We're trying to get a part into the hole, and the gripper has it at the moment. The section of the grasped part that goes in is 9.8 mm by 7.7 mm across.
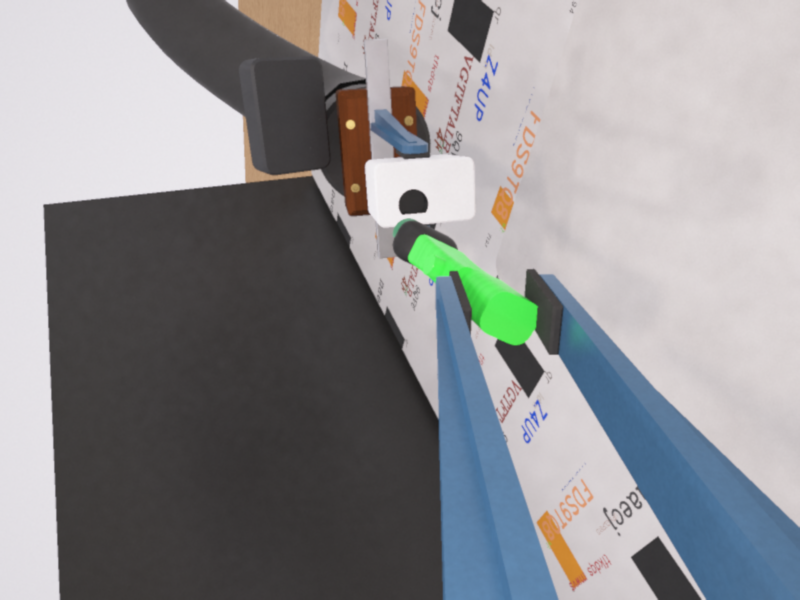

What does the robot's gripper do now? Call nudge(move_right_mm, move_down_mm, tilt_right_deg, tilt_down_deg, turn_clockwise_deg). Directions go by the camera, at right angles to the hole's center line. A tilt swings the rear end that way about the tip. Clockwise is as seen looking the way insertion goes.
nudge(6.4, -5.9, -7, -4, -31)
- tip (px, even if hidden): (407, 233)
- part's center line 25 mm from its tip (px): (433, 254)
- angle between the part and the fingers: 14 degrees

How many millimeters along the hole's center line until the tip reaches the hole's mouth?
Can't tell exactly from nearly end-on: probably 22 to 43 mm. A look from the side would settle it.
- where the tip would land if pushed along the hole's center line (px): (395, 221)
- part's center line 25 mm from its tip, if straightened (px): (422, 248)
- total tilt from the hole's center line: 8 degrees
